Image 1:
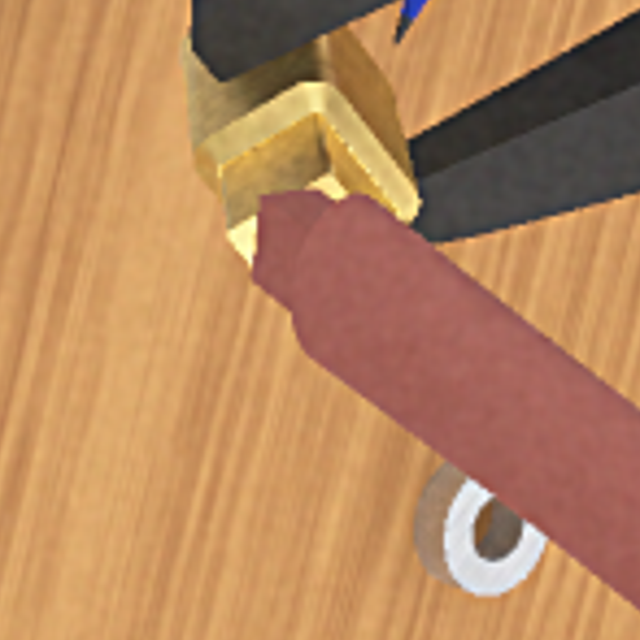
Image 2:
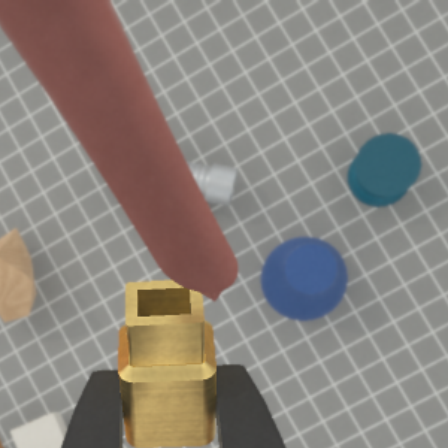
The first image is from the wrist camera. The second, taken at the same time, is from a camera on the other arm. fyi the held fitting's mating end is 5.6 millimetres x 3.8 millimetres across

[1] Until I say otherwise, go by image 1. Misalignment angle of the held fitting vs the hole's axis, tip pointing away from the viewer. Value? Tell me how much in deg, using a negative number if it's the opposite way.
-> -1
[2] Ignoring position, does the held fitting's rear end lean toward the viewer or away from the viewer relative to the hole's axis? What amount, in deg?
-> 1° away
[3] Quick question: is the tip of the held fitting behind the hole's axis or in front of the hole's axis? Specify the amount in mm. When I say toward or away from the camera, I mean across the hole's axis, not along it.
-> 4.5 mm in front
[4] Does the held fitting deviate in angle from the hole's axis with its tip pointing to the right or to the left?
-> left
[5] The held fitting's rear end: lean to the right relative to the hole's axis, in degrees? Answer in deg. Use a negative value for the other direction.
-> 28
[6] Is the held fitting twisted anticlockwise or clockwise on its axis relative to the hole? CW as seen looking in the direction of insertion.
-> clockwise
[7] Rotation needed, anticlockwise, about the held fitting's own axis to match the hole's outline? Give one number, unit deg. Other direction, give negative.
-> 43
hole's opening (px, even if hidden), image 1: (321, 257)
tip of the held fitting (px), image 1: (282, 232)
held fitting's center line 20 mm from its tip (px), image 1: (487, 392)
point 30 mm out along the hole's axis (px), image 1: (378, 571)
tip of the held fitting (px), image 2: (205, 277)
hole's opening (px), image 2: (163, 301)
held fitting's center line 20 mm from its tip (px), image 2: (163, 203)
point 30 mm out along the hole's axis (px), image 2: (153, 74)
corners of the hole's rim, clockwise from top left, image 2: (137, 290), (189, 287), (191, 314), (137, 316)
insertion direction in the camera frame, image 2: [0.11, 0.66, 0.74]
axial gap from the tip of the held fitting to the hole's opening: 3.7 mm
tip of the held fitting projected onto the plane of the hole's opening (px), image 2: (205, 300)
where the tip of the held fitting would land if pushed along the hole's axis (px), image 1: (276, 198)
